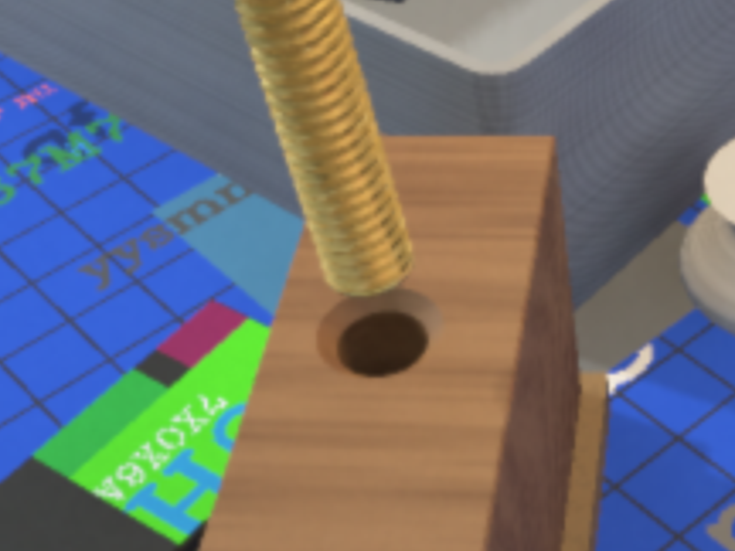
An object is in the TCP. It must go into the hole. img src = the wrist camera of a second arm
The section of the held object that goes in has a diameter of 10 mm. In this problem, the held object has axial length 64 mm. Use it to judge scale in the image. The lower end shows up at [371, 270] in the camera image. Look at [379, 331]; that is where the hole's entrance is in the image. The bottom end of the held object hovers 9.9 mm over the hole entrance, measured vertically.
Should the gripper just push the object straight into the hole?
No. Swing the object's top 3.5° to the right and 3.0° toward the viewer, pivoting on its lower end. Shift the object 0.6 mm to the left and 0.5 mm away from the viewer. Then push it straight in.
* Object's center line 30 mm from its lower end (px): [299, 37]
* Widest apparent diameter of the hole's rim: 94 px
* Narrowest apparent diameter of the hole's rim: 64 px
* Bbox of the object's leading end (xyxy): [328, 241, 414, 299]
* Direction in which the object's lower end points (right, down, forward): [0.14, 0.72, 0.68]
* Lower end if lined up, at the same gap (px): [365, 268]
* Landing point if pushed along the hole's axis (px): [385, 333]
